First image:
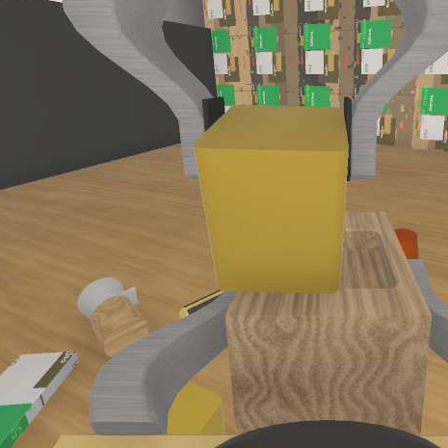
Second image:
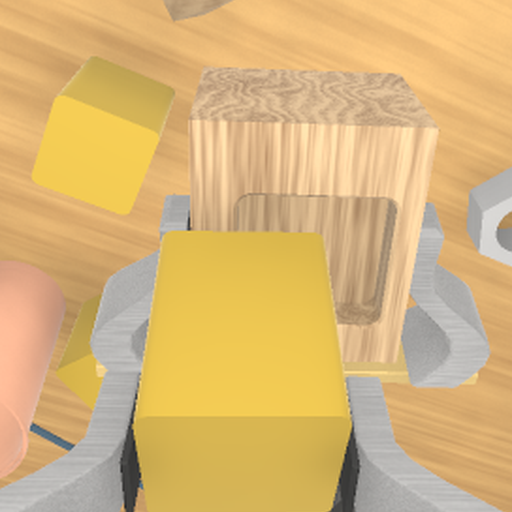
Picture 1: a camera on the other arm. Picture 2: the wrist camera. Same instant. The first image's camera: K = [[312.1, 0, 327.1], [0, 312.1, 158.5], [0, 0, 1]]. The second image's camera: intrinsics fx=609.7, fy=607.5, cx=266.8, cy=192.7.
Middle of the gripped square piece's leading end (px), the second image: (242, 287)

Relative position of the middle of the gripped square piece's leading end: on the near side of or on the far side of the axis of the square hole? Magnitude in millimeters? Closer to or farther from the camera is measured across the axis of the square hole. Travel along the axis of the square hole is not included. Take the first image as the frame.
3.2 mm to the near side

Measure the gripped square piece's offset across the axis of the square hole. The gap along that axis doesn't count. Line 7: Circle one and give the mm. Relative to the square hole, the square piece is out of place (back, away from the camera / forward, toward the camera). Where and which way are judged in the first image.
Forward, toward the camera, 3.2 mm
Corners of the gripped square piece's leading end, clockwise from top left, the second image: (160, 230), (326, 232), (311, 336), (169, 335)

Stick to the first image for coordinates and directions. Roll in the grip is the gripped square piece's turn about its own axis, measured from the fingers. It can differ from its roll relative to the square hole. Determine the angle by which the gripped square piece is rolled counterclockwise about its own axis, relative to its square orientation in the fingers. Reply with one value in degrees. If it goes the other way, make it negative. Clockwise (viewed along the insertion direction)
0
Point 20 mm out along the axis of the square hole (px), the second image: (319, 315)

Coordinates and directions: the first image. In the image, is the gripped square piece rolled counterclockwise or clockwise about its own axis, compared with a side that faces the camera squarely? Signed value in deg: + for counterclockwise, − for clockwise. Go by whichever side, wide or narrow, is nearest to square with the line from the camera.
-9
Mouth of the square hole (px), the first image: (335, 253)
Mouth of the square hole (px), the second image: (312, 265)
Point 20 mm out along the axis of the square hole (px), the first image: (335, 204)
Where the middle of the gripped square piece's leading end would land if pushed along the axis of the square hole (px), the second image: (242, 277)
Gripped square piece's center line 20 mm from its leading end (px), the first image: (283, 202)
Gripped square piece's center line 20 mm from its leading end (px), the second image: (242, 352)
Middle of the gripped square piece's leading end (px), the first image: (285, 249)

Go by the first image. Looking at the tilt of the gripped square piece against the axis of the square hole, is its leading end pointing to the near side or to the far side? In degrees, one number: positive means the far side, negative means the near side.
11

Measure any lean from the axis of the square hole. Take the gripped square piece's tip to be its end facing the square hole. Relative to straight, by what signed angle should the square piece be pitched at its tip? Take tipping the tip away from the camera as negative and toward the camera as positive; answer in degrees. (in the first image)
+11°
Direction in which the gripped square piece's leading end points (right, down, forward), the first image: [-0.02, 0.90, 0.43]
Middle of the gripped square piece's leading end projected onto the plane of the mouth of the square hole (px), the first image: (286, 259)
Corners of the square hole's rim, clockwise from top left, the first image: (289, 229), (379, 229), (398, 286), (274, 286)

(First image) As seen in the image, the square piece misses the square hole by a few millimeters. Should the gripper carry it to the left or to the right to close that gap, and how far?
To the right, 18.2 mm

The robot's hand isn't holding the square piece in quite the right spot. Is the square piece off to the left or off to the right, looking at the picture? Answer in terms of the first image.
It's off to the left.
